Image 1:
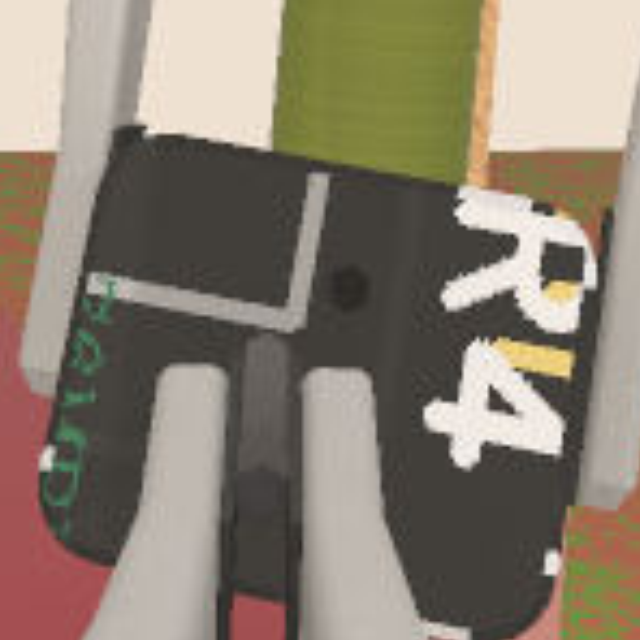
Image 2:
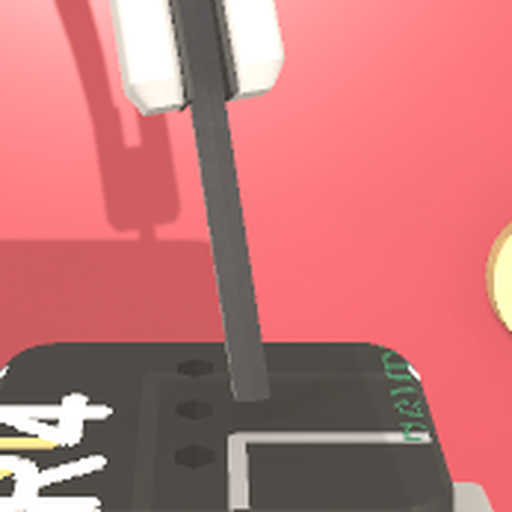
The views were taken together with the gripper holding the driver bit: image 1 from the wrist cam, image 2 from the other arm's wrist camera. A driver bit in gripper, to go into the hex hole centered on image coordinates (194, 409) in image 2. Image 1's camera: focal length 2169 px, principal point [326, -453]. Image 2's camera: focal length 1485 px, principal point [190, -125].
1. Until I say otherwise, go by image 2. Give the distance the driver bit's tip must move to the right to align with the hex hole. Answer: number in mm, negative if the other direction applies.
-4.6
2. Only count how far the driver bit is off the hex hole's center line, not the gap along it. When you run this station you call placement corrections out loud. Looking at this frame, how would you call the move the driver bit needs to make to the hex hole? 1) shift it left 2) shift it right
1
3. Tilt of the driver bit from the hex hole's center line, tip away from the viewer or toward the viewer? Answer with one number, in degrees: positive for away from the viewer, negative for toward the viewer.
-8
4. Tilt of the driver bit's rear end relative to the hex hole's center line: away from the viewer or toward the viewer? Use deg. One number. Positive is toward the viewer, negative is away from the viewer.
-8
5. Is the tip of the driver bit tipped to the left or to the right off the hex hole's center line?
Right
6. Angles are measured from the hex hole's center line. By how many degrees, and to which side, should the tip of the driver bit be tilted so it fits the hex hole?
9° to the left
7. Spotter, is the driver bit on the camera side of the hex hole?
Yes
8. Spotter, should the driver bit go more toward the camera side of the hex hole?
No
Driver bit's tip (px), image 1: [266, 355]
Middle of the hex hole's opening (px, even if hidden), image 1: [328, 399]
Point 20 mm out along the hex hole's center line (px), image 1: [296, 411]
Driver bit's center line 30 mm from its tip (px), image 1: [262, 460]
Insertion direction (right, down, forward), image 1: [0.10, 0.33, 0.94]
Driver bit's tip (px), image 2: [252, 397]
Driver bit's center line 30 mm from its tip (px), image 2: [195, 23]
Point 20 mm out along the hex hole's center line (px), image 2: [193, 170]
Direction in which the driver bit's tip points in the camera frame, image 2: [0.15, 0.99, -0.02]
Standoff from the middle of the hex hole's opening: 2.1 mm
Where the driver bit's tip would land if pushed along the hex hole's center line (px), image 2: [252, 422]
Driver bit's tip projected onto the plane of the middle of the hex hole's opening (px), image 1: [269, 354]
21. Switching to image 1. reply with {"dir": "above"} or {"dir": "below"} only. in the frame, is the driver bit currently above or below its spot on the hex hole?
{"dir": "above"}
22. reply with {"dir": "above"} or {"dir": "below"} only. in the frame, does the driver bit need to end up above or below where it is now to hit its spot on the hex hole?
{"dir": "below"}
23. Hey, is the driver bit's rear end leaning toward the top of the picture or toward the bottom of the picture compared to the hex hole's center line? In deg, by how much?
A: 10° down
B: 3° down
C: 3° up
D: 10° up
A
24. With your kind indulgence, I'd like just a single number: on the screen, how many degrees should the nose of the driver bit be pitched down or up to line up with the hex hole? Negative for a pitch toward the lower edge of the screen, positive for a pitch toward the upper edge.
-10°
